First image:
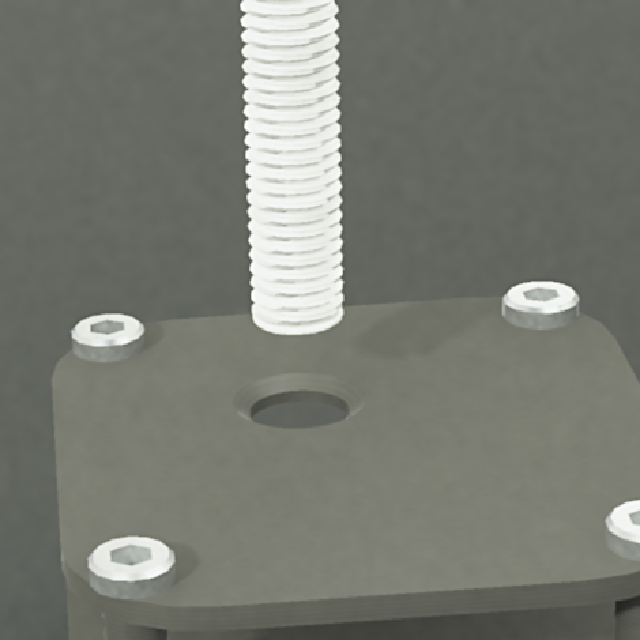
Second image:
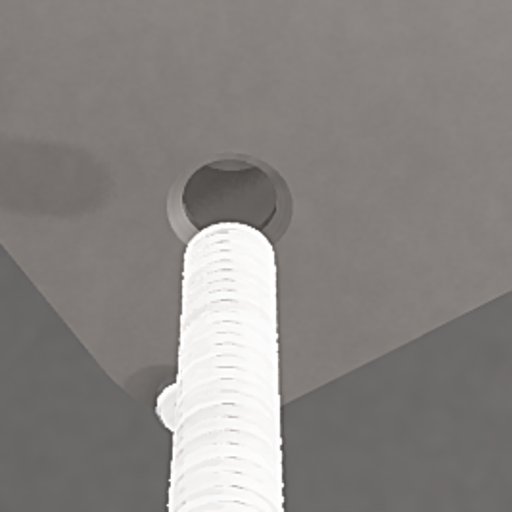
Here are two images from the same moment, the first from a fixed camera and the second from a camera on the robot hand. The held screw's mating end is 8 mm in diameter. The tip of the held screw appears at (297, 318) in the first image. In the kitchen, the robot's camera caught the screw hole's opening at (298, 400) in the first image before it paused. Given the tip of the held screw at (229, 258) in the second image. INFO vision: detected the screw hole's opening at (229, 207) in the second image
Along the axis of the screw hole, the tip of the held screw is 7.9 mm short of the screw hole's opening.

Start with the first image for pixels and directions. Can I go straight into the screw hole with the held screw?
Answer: Yes. It's lined up and straight, so guide it straight in.
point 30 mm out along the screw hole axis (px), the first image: (289, 73)
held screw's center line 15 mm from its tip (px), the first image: (293, 154)
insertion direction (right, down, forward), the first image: [0.09, 0.89, 0.45]
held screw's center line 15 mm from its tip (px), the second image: (227, 378)
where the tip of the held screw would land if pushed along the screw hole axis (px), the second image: (230, 205)
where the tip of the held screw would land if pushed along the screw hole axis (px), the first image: (300, 400)
